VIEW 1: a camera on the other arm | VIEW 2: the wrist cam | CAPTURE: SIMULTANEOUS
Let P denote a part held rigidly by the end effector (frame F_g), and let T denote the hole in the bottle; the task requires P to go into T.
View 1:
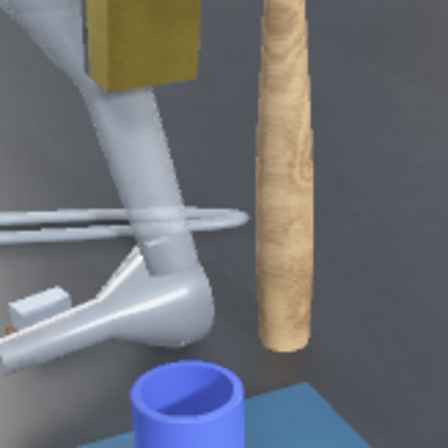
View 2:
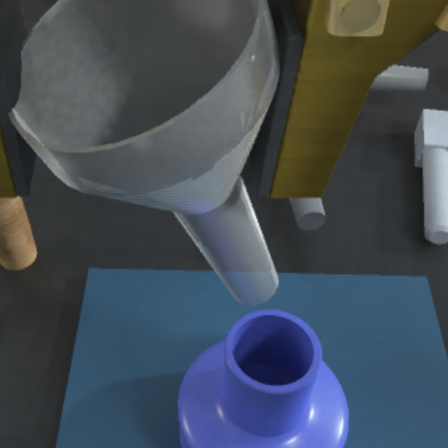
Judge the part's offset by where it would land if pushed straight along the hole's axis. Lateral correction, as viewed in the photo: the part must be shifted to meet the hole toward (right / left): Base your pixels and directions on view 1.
Right
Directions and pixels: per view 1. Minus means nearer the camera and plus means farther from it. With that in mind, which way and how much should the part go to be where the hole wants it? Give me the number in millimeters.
-7.2 mm
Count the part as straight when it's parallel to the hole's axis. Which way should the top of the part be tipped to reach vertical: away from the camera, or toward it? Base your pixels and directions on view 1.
toward
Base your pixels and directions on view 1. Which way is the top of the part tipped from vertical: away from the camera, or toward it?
away
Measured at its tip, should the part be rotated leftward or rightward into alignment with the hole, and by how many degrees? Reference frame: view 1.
Leftward, 14°
